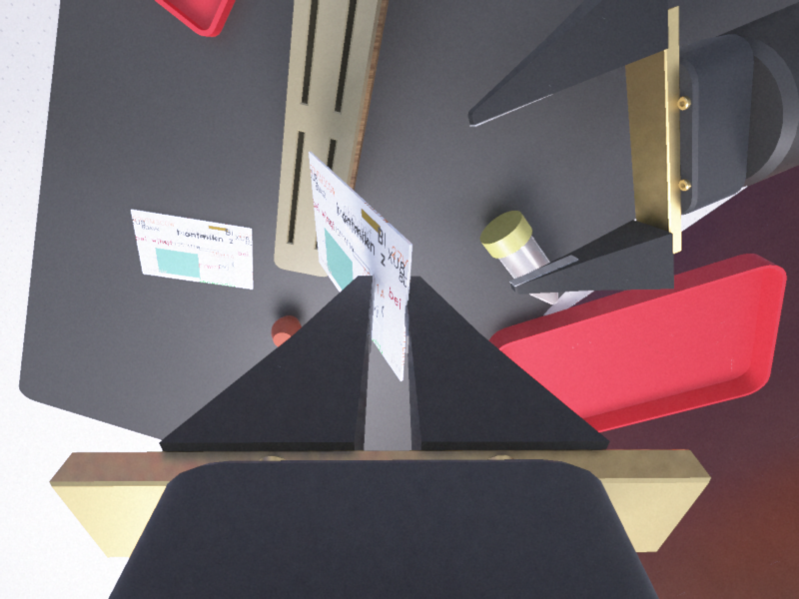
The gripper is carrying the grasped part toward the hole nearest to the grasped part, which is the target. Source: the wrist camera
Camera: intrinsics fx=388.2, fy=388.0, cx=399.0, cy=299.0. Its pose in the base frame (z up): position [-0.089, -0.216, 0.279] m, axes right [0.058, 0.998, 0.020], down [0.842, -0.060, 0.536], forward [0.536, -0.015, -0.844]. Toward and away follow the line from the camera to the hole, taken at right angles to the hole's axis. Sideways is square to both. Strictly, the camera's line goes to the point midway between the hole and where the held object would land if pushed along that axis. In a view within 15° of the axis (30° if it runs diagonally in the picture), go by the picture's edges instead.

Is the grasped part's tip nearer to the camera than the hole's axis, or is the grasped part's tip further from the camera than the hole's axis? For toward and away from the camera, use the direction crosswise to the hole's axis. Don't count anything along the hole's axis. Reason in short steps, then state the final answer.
Tip at [315, 211], hole at [324, 198]
Gap along the axis ≈ 15.9 mm
Pushed straight in, it lands at [320, 200]
Its miss has a component of 4.0 px further from the camera
Scale that way ≈ 1.92 px/mm
Offset = 4.0 / 1.92 = 2.1 mm
=> Further
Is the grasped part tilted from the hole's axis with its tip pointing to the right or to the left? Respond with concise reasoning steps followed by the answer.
Tip at [315, 211]
50 mm back along its center line: [358, 264]
If it were straight, that would be at [292, 260]
The difference has a component of 62.7 px to the right
At about 2.83 px/mm, that's 62.7 / 2.83 = 22.2 mm
Its back end leans asin(22.2 / 50) = 26° that way, so its tip points to the left
=> Left
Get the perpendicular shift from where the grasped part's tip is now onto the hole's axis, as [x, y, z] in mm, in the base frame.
[-1.0, 2.3, 0.0]
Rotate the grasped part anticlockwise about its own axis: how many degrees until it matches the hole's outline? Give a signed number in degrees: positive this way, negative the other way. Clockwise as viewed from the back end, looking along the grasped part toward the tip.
-12
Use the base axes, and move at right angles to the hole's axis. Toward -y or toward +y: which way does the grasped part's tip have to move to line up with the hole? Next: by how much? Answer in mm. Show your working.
Move to the right ≈ 1.4 mm, along [0.54, 0.84, 0.00]
Move further from the camera ≈ -2.1 mm, along [0.84, -0.54, 0.00]
y: 1.4 × 0.84 + -2.1 × -0.54 = 2.3 mm
=> +y, 2.3 mm
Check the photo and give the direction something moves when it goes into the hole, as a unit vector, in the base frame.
[0.00, 0.00, -1.00]
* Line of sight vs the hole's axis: 20 deg
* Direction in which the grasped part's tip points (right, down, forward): [-0.47, -0.55, 0.69]
